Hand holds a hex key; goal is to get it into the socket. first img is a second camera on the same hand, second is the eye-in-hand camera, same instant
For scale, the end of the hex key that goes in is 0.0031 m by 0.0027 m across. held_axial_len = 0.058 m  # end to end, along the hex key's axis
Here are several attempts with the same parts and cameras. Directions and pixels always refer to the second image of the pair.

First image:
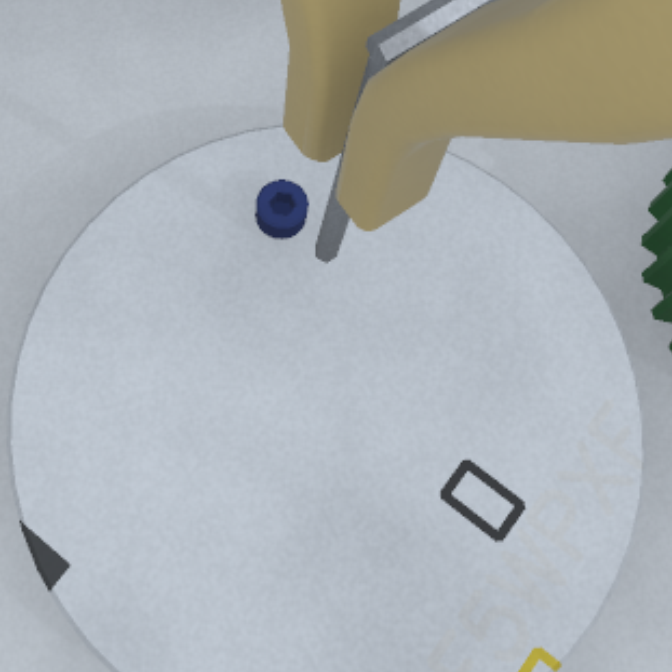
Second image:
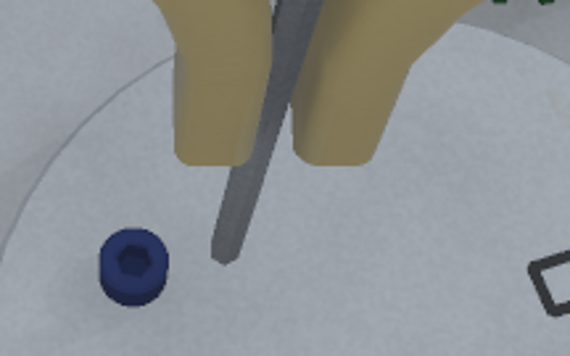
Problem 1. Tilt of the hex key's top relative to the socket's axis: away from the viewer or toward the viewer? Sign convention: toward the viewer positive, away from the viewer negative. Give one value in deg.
0
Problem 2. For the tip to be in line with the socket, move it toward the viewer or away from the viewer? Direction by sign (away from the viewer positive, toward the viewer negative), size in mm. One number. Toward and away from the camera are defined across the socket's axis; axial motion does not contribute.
-2
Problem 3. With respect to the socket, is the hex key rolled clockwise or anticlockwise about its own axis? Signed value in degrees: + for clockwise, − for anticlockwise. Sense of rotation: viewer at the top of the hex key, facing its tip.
18
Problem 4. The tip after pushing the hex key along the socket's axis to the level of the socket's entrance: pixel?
[223, 252]

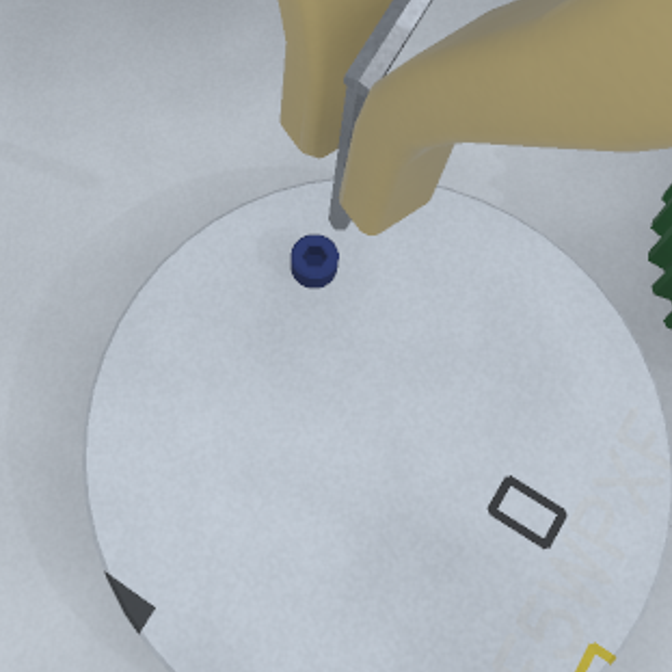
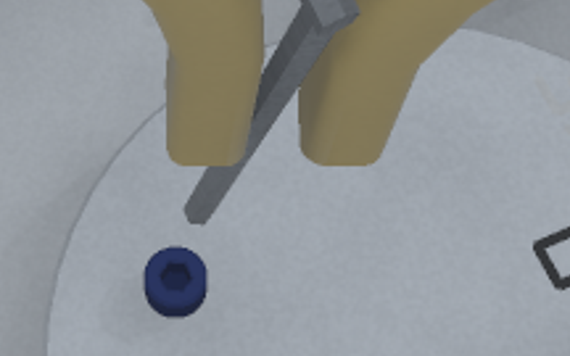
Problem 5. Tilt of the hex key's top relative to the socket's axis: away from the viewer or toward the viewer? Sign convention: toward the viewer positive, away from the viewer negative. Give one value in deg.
6
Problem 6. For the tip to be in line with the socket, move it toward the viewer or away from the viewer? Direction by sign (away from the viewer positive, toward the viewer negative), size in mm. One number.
-2
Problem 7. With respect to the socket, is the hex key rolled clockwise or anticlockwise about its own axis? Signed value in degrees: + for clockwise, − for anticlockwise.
-1
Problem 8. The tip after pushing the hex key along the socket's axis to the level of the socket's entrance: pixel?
[195, 259]

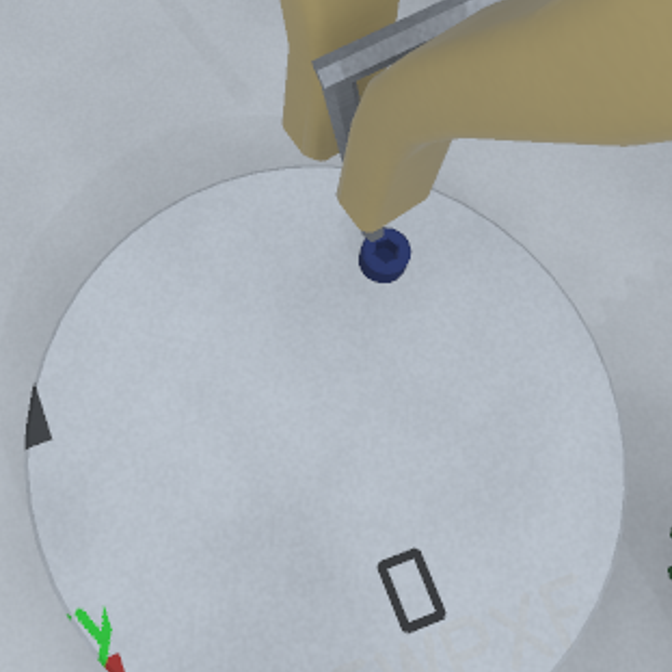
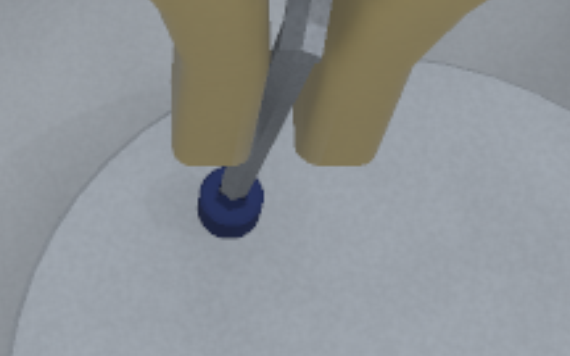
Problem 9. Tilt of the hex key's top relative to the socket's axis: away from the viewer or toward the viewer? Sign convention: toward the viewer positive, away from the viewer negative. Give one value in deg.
11
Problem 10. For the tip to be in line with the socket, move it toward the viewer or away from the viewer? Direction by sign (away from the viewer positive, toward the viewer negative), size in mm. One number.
4
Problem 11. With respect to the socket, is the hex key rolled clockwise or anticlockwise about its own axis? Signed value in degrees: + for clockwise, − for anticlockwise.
-2
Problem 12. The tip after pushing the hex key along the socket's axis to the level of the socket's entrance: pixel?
[227, 224]
